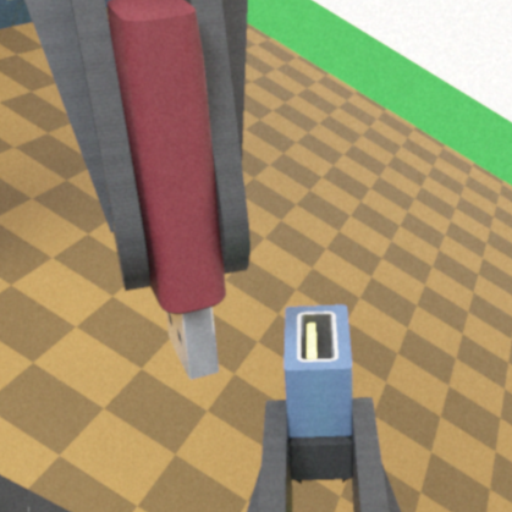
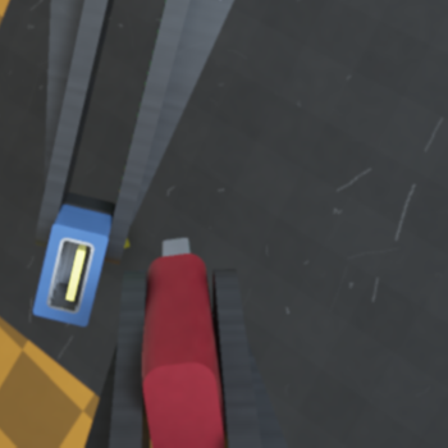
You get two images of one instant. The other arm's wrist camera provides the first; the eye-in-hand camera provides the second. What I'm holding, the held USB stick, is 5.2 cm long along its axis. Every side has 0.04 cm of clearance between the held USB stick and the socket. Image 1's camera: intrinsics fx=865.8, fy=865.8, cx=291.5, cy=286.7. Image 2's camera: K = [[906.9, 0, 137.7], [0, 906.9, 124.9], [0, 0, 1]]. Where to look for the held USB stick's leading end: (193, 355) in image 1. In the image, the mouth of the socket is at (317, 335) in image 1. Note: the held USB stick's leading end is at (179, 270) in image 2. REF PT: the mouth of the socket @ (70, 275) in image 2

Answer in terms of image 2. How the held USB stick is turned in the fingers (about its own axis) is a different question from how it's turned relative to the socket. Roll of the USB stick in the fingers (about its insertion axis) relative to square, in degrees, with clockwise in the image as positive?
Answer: -6°
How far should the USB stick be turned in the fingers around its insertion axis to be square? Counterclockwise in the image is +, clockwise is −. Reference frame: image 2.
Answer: -6°
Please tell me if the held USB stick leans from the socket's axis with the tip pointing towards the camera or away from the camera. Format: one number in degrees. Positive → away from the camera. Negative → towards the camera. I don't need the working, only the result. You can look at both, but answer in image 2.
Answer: 0
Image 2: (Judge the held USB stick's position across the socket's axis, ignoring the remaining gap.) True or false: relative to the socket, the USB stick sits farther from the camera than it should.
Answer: False
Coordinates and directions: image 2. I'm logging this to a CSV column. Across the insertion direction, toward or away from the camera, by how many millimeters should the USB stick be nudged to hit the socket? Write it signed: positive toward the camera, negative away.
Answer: -4
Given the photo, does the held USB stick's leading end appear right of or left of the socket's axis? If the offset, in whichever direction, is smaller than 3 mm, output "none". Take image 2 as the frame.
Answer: Right
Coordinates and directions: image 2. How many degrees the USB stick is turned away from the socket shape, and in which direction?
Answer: 22° counterclockwise
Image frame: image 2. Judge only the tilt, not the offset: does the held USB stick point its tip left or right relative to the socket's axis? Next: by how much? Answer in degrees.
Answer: 0°
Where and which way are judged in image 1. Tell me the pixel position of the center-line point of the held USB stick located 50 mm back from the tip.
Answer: (151, 19)
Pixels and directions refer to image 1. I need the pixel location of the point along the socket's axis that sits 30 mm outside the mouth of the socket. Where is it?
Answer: (311, 158)
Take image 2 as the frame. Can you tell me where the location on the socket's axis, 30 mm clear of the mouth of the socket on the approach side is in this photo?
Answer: (47, 346)
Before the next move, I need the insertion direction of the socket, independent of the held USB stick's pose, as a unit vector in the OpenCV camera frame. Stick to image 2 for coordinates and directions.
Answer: [0.04, -0.18, 0.98]
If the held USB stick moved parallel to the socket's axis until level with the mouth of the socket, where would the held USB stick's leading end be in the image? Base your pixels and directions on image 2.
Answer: (179, 268)
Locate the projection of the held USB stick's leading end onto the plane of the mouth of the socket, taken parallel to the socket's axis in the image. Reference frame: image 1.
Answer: (194, 363)
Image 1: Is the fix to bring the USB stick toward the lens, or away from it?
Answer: Away from the lens, 5 mm.
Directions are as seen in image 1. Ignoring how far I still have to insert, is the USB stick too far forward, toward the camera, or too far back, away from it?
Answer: It's too far forward.
